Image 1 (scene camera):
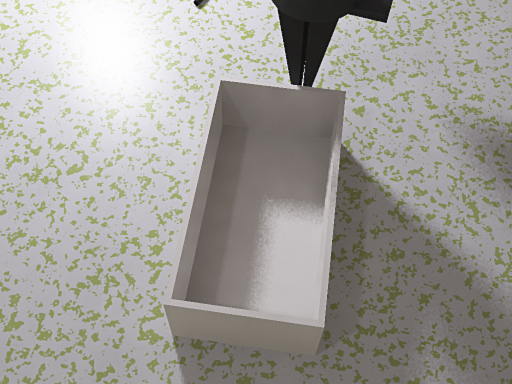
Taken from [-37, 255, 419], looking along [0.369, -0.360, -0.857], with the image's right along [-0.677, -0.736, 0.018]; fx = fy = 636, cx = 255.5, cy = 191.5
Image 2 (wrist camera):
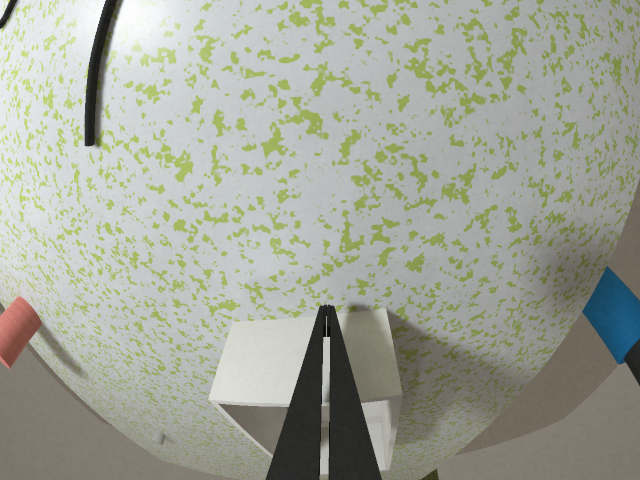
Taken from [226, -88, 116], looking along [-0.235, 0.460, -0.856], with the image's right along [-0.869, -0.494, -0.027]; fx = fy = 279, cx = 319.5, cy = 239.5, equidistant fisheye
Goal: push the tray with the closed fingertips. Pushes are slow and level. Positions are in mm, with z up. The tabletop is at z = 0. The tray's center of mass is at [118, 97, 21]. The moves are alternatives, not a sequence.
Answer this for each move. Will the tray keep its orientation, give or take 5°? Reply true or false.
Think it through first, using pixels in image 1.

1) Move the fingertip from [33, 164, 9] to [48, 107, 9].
Center of mass: [262, 213]
Path: [274, 369] to [320, 297]
Looking along the push, its line passes 65 mm right of the center of mass.
Pushing on the right turns it counterclockwise.
Answer: false

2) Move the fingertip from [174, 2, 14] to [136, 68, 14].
Center of mass: [262, 213]
Path: [300, 103] to [273, 179]
Looking along the push, its line passes 2 mm right of the center of mass.
That leaves almost no lever to turn it.
Answer: true

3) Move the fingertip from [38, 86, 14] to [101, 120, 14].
Center of mass: [262, 213]
Path: [352, 284] to [253, 253]
Looking along the push, its line passes 29 mm left of the center of mass.
Pushing on the left turns it clockwise.
Answer: false

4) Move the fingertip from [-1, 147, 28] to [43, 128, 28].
Center of mass: [262, 213]
Path: [334, 382] to [305, 312]
The line of the push goes through the center of mass.
That leaves almost no lever to turn it.
Answer: true
